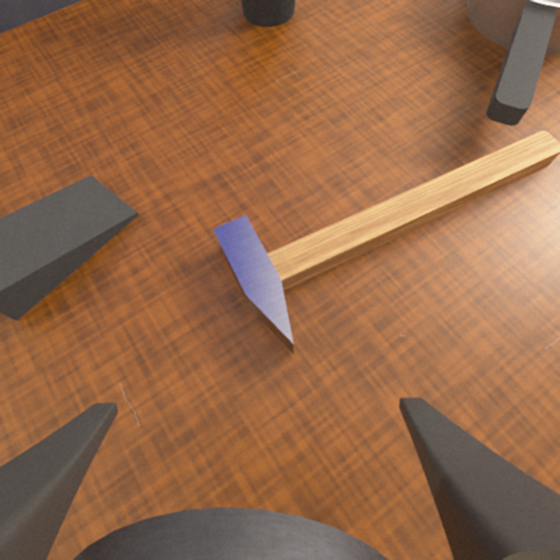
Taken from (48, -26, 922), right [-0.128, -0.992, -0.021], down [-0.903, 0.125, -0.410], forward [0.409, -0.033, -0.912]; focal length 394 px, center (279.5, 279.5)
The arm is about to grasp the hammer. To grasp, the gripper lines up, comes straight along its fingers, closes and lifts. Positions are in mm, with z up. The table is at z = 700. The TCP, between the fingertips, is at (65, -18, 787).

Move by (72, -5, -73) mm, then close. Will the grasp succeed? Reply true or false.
true

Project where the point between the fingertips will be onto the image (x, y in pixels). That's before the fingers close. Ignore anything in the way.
(262, 289)
